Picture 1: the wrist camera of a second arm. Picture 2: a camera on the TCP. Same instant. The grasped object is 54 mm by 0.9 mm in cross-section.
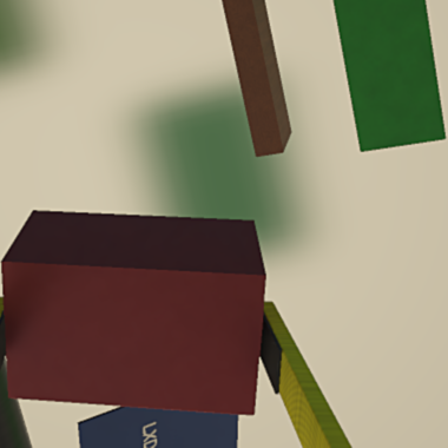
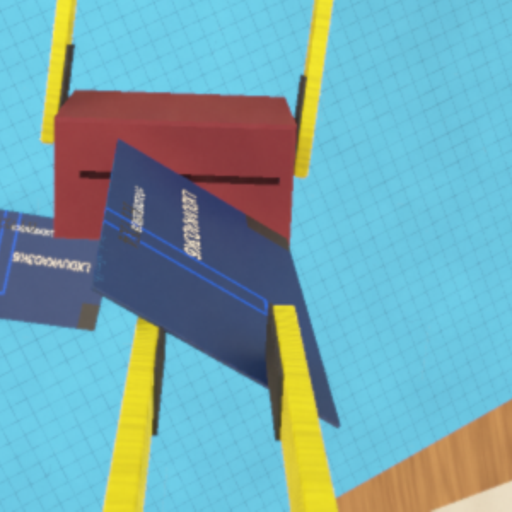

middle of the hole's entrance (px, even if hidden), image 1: (139, 374)
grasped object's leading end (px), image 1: (162, 391)
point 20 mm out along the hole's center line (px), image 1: (138, 430)
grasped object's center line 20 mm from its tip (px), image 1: (164, 442)
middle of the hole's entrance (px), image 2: (179, 178)
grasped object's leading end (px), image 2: (203, 190)
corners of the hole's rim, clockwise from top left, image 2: (79, 170), (279, 177), (278, 185), (79, 178)
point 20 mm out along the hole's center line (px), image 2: (176, 199)
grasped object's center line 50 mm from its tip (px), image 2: (210, 272)
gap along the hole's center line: 6.3 mm
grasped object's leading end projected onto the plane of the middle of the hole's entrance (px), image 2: (203, 183)
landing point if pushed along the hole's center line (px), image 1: (163, 373)

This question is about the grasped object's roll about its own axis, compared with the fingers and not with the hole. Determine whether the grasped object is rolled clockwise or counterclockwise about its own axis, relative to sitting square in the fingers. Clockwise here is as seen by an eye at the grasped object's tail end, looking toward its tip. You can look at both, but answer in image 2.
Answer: clockwise

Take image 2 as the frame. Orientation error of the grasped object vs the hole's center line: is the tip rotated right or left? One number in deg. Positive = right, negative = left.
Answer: -3

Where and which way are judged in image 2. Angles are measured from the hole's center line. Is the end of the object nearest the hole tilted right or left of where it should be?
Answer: left

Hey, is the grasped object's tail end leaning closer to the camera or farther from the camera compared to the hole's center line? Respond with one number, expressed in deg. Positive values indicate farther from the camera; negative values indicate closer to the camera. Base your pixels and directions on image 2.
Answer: 4

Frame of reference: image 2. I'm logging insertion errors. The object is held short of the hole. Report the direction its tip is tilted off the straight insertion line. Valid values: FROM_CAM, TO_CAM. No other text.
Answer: TO_CAM

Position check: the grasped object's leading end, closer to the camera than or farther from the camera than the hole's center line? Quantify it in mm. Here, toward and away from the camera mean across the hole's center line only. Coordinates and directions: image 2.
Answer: farther, 1.2 mm

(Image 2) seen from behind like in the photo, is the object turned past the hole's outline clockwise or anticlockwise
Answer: clockwise

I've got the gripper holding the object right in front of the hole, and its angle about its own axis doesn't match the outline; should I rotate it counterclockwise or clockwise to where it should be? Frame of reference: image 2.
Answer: Rotate it 31° counterclockwise.
